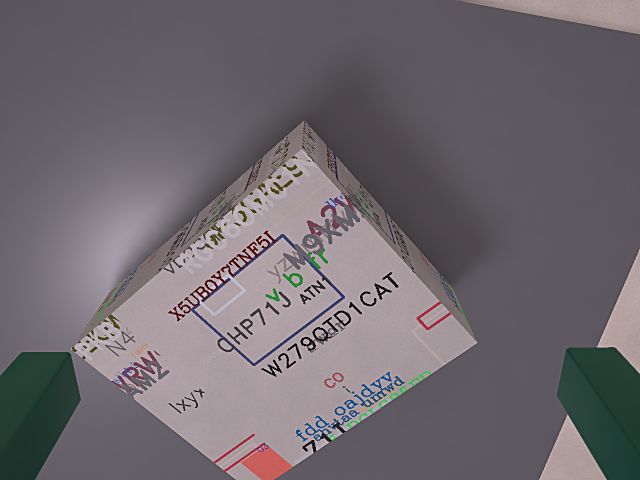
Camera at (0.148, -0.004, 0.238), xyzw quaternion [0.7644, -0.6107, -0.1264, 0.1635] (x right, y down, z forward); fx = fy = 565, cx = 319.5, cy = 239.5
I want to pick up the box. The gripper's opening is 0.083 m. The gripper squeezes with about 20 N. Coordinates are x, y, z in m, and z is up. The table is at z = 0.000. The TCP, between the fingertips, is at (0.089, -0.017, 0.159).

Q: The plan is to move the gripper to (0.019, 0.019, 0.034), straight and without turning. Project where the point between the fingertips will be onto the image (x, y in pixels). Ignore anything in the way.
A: (193, 308)

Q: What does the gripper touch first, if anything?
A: The box

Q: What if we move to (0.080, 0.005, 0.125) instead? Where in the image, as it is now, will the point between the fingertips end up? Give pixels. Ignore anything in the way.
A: (215, 297)

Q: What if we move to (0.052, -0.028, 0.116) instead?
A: (326, 392)

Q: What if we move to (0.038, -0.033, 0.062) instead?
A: (327, 329)

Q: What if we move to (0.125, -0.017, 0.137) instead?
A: (361, 145)

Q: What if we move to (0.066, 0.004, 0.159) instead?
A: (179, 454)
